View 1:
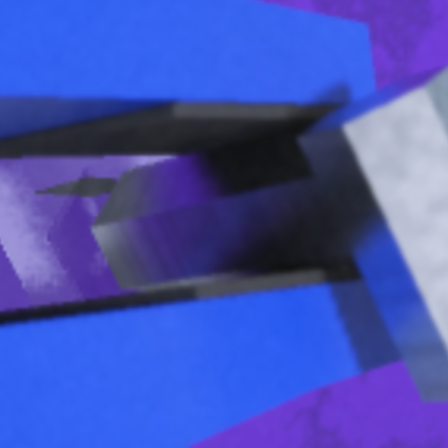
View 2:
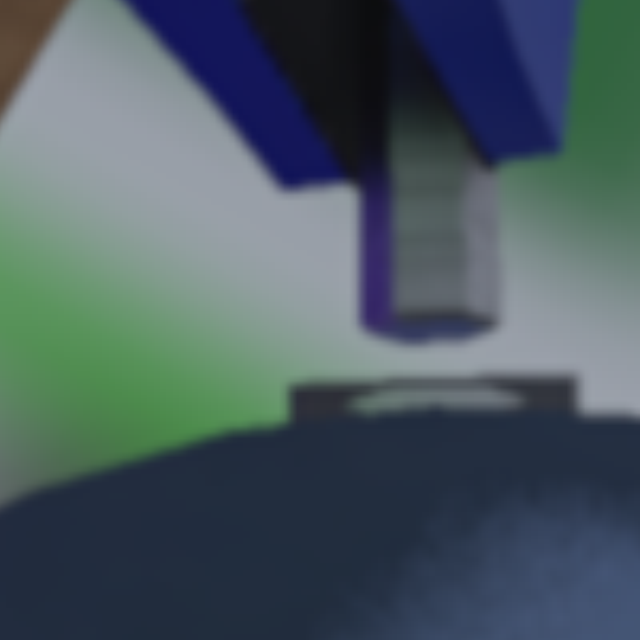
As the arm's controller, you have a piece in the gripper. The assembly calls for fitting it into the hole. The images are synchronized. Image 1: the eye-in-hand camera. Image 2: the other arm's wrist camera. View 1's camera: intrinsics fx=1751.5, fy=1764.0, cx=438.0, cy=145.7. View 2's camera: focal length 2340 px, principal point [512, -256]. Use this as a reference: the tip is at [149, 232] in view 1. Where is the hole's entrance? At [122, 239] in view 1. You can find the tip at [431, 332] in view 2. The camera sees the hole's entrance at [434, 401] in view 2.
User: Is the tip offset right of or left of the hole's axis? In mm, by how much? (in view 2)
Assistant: 0.0 mm
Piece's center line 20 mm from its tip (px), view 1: [292, 202]
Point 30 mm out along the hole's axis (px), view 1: [340, 193]
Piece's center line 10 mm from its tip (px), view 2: [428, 182]
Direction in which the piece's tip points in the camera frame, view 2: [0.04, 0.90, -0.43]
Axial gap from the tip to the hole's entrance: 4.4 mm
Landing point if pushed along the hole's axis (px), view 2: [433, 402]
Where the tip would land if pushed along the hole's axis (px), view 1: [123, 238]
